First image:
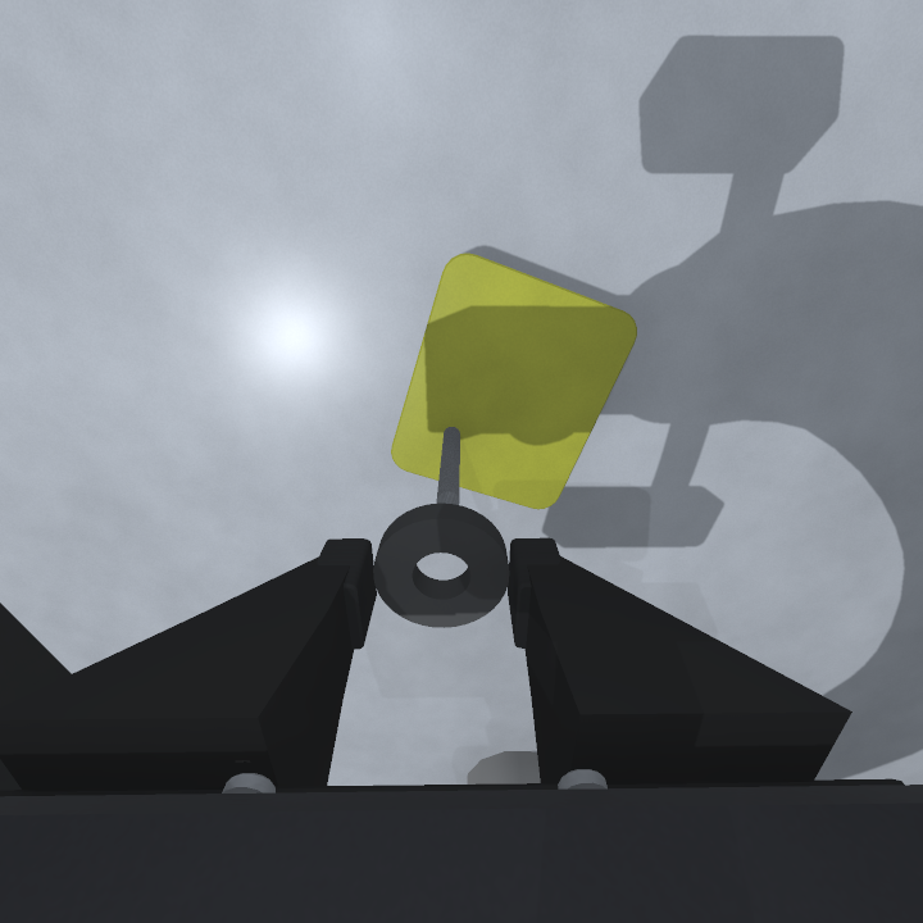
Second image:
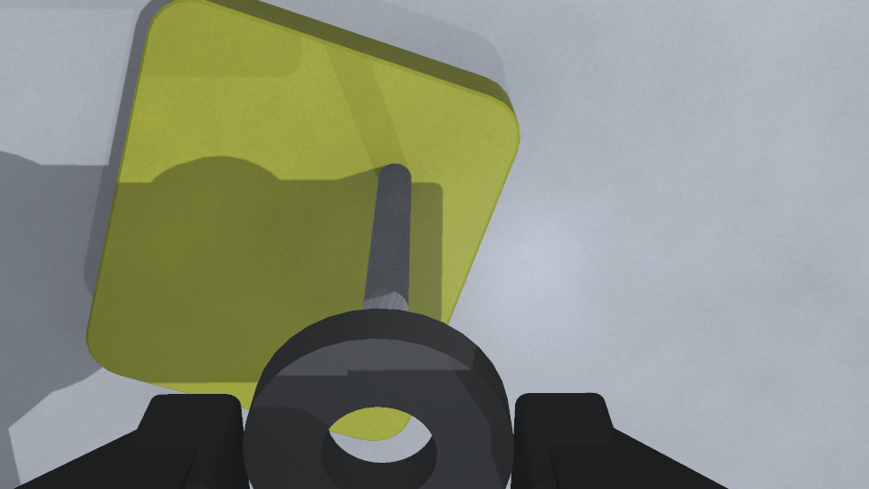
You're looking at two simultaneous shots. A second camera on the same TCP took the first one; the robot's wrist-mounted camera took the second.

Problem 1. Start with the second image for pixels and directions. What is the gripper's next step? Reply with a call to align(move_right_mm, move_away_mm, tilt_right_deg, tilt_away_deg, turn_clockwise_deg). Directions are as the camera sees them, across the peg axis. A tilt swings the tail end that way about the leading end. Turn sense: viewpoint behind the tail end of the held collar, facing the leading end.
align(-0.5, 0.1, 0, 0, 0)
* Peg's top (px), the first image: (448, 501)
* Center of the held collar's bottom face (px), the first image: (442, 558)
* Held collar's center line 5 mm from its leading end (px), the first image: (441, 571)
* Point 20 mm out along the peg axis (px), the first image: (445, 541)
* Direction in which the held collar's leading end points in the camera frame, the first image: [-0.02, -0.42, 0.91]
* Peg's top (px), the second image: (385, 309)
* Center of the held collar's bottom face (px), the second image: (381, 418)
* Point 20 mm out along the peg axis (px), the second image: (379, 387)
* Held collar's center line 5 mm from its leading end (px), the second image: (379, 445)
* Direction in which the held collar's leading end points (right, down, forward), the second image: [-0.02, -0.42, 0.91]
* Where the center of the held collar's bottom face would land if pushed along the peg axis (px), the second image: (388, 309)
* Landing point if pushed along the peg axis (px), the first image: (446, 502)
